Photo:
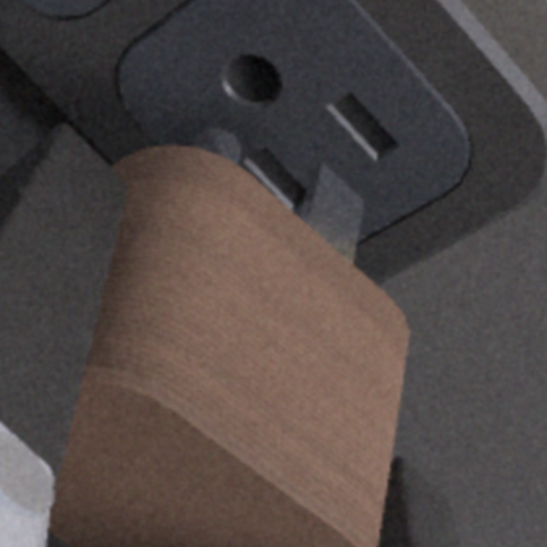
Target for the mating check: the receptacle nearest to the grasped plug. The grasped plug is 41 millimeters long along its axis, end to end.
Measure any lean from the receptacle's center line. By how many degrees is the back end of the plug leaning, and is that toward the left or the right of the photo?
7°, toward the right.

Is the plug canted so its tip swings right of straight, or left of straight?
Left

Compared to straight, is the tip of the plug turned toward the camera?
Yes

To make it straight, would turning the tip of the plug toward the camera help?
No

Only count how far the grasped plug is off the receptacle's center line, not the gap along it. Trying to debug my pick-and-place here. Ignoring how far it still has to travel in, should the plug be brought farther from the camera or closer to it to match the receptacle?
Closer

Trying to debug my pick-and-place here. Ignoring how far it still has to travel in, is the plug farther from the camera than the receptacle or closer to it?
Farther
